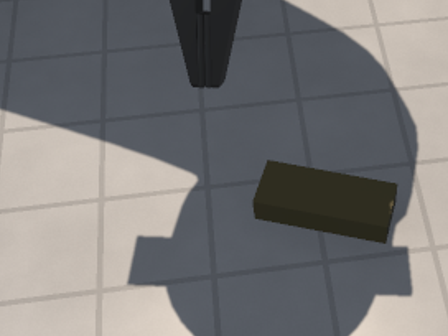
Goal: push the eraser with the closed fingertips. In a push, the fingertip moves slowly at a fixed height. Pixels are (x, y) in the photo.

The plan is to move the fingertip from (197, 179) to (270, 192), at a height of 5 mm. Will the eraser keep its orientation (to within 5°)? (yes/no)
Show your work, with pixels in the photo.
In the photo, it goes mostly right.
The center of mass is at (325, 201).
The push's line passes through the center of mass.
Pushing right, through the center of mass, slides it with almost no turn.
Answer: yes
